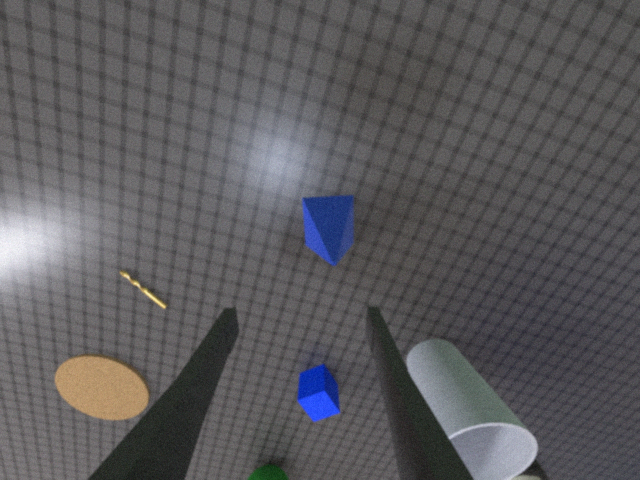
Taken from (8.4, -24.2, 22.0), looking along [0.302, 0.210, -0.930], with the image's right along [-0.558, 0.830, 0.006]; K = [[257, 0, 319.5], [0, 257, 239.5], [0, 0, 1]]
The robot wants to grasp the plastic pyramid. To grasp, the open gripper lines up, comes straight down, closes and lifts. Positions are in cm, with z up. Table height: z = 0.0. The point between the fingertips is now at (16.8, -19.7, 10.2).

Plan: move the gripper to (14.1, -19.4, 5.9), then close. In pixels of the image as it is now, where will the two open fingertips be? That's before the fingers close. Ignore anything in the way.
(277, 254) and (382, 253)

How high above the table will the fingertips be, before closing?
5.9 cm

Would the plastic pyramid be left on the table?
No.
